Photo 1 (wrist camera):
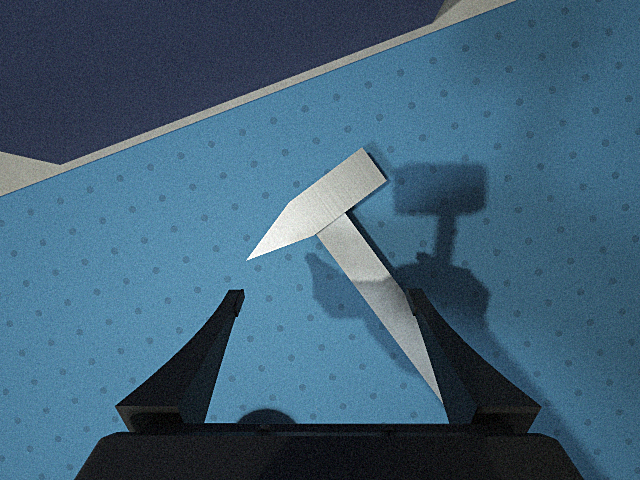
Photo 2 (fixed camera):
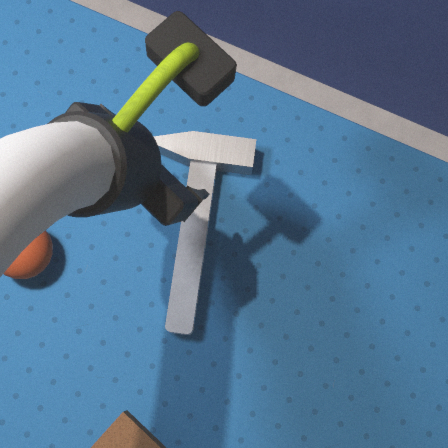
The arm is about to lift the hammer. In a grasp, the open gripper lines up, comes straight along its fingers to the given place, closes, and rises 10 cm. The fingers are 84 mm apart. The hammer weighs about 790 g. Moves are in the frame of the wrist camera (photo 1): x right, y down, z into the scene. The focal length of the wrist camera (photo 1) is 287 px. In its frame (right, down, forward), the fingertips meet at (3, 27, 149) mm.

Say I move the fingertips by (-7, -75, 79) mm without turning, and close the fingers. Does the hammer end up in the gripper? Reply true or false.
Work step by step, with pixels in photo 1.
Open fingertips: (261, 181) and (367, 179)
Their height above the table: 19 mm
Way in: a finger hits the hammer at (369, 189).
Answer: false

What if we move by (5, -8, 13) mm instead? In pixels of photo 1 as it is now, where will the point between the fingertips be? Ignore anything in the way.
(334, 274)

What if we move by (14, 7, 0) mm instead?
(351, 306)
